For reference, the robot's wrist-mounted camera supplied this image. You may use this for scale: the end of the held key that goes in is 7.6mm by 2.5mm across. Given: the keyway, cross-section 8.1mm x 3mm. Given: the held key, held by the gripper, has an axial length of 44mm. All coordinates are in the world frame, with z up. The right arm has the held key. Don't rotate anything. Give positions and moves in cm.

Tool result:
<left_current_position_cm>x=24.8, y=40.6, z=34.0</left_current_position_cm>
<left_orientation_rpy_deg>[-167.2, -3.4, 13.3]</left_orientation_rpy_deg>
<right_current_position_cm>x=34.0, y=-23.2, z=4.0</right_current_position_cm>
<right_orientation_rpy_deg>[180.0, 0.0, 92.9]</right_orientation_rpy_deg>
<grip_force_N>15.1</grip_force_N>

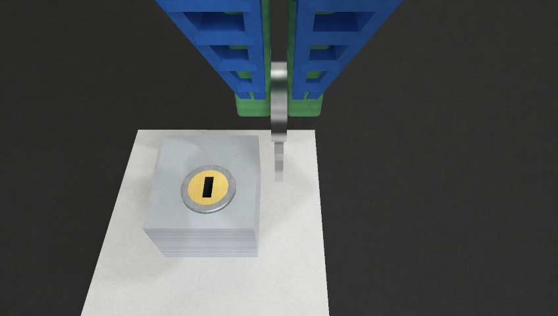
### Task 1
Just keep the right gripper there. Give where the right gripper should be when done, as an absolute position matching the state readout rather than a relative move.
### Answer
x=34.0, y=-23.2, z=4.0

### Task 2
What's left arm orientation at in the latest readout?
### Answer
[-167.2, -3.4, 13.3]
